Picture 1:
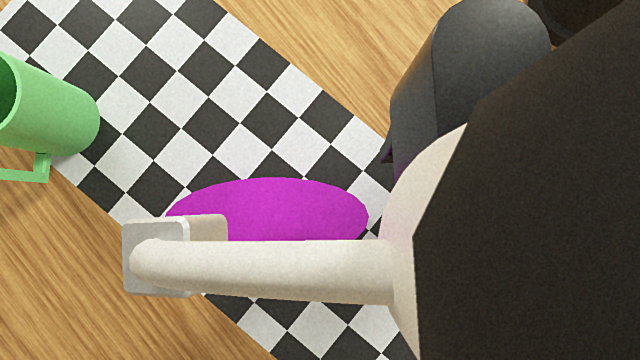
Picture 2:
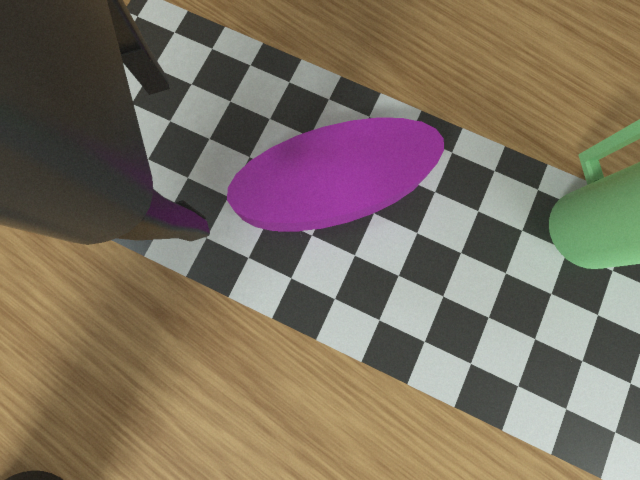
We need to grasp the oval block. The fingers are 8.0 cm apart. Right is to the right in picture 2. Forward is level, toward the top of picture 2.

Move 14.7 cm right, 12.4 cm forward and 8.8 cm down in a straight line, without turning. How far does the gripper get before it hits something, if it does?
All the way
